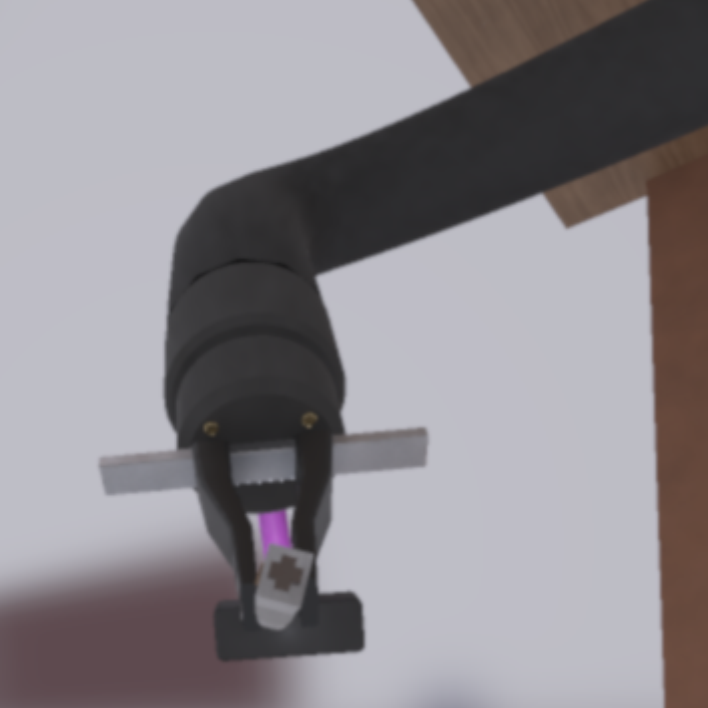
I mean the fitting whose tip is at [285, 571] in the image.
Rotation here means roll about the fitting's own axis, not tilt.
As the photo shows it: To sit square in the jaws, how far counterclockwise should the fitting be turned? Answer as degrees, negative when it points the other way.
19.4
